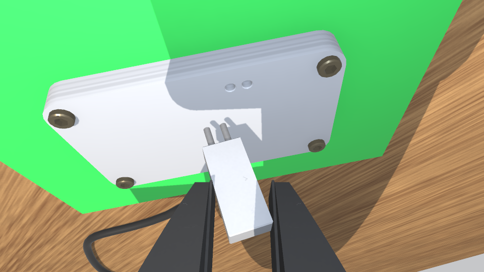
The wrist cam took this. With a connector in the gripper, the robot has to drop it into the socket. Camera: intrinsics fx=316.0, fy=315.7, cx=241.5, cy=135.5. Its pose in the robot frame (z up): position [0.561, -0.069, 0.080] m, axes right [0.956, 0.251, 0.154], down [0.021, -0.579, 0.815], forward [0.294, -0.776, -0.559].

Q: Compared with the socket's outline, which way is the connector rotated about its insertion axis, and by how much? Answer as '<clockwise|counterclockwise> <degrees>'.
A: clockwise 7

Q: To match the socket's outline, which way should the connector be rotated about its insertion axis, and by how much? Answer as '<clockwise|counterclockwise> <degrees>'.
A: counterclockwise 7

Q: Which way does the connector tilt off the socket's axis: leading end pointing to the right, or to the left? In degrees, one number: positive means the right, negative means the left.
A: -9

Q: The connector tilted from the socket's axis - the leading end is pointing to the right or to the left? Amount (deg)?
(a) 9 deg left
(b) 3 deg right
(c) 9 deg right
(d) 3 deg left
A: a

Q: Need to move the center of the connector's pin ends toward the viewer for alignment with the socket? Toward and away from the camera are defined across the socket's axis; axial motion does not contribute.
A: yes

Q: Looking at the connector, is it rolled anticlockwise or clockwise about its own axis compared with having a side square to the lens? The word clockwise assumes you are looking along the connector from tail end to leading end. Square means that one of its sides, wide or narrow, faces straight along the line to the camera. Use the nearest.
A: clockwise

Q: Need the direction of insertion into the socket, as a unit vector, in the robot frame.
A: [0.00, 0.00, -1.00]

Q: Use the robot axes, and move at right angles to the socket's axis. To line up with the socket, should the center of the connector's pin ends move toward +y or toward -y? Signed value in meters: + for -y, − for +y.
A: -0.011

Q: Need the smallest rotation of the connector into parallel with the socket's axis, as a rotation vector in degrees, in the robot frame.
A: [3, -9, 0]

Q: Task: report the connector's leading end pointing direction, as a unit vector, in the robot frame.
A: [-0.15, -0.05, -0.99]

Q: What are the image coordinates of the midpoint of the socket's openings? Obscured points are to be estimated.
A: (238, 86)

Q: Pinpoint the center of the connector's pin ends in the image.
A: (214, 127)

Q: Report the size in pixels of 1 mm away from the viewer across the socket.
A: 2.3

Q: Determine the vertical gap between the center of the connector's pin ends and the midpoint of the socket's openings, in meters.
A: 0.007 m

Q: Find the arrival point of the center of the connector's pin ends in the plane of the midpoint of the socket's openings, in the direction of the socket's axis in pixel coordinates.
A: (212, 109)

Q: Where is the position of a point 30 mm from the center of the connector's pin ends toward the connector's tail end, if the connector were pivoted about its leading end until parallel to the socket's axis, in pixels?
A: (227, 222)
